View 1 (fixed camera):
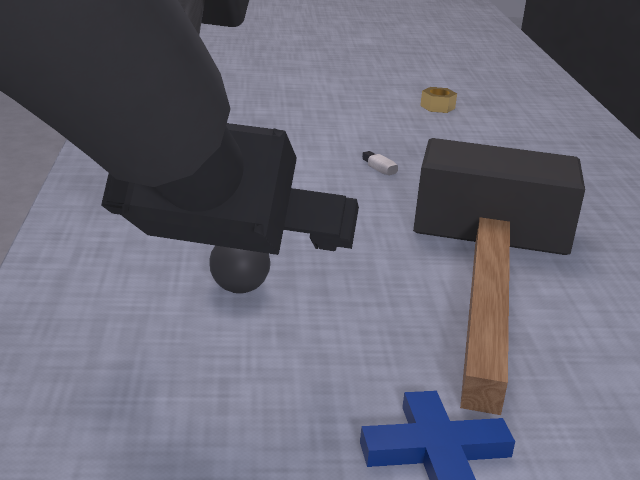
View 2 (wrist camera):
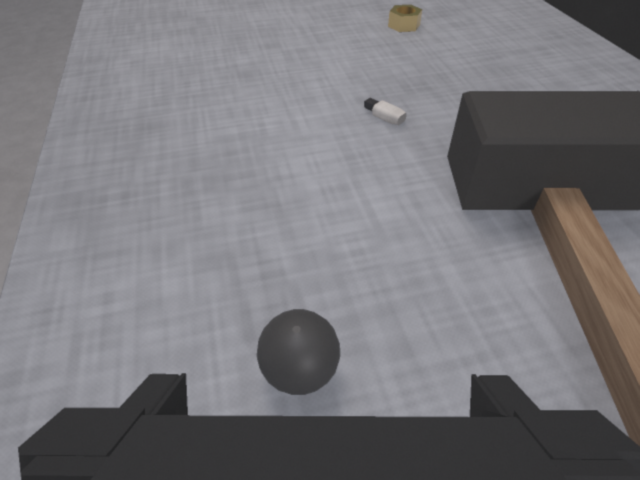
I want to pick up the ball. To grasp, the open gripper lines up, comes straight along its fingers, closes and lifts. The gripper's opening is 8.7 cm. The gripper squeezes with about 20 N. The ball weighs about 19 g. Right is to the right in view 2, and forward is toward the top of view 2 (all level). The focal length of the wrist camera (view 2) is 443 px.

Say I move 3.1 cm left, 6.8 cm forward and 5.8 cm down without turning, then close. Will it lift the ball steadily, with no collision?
Yes
